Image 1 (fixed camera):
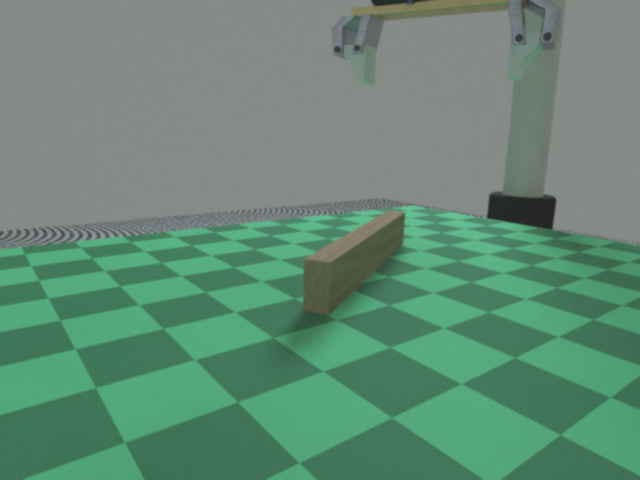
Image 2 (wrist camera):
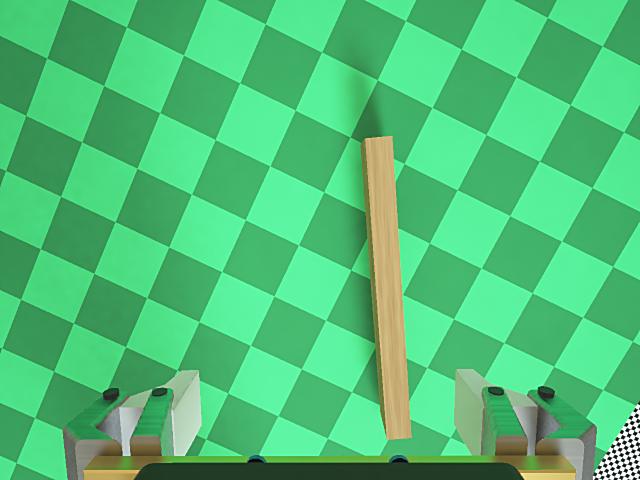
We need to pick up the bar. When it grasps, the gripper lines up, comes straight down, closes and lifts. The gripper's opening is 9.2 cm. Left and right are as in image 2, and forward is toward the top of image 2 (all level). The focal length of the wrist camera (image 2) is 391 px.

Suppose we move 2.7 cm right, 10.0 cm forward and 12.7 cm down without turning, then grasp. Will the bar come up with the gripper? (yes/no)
yes
